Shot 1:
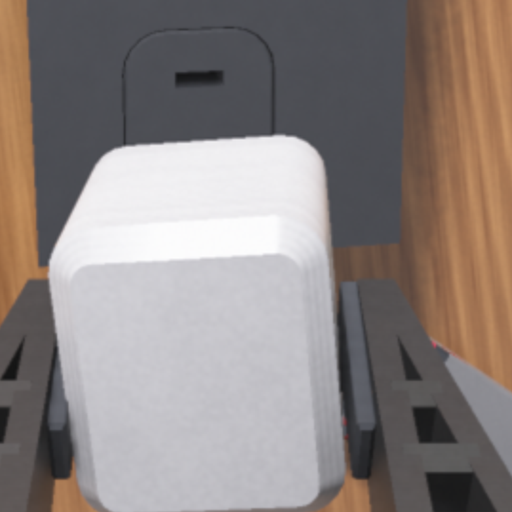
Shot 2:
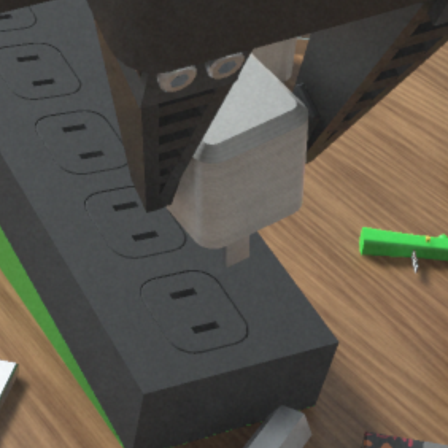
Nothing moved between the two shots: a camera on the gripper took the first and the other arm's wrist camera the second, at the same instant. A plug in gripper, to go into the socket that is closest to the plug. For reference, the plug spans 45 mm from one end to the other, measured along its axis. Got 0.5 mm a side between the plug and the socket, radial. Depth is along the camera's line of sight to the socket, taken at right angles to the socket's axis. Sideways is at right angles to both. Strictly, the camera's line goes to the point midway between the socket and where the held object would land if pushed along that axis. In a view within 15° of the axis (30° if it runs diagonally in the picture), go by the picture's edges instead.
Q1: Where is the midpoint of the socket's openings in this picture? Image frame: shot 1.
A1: (199, 120)
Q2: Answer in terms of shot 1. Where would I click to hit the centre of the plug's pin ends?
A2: (227, 212)
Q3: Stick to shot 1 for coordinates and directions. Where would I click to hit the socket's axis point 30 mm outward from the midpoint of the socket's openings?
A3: (231, 190)
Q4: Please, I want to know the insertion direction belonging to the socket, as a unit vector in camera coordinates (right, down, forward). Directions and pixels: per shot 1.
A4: [-0.14, -0.23, 0.96]
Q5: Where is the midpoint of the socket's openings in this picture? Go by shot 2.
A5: (194, 310)
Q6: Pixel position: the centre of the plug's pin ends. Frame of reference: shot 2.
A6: (221, 244)
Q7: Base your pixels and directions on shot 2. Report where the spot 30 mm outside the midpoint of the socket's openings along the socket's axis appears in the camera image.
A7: (215, 218)
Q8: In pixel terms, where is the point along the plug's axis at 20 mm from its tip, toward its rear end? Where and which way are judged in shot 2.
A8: (220, 181)
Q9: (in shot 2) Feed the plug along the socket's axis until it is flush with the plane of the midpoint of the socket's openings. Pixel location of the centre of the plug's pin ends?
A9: (202, 322)
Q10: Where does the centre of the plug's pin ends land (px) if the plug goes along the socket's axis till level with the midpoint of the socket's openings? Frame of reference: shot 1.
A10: (200, 149)
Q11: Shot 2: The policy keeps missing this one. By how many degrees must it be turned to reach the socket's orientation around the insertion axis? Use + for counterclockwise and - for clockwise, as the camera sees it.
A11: -5.1°
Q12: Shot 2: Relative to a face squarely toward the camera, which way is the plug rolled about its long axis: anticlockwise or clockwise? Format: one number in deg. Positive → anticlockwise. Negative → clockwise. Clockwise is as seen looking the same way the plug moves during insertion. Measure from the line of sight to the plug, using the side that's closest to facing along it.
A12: +31.9
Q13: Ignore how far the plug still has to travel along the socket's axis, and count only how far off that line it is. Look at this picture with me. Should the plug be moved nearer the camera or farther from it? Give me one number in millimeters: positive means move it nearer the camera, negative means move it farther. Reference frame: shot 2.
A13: -3.6 mm
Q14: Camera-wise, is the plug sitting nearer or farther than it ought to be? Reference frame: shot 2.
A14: nearer
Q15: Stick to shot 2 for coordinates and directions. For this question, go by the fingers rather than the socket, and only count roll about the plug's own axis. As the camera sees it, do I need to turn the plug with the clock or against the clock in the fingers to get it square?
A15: with
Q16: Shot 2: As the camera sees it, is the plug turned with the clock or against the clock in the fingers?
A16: against
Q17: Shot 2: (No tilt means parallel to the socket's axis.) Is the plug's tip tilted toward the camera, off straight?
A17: No.
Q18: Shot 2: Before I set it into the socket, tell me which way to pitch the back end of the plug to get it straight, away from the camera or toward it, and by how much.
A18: Away from the camera by 7.7°
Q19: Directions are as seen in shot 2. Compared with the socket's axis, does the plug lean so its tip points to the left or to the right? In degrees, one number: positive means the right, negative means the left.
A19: +10.0
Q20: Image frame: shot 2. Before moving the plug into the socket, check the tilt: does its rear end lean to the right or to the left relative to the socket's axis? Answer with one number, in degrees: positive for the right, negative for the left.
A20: -10.0
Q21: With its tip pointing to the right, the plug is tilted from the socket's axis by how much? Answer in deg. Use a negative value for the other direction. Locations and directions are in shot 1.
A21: +11.8
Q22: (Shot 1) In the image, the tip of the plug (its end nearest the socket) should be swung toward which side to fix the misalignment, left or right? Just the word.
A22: left
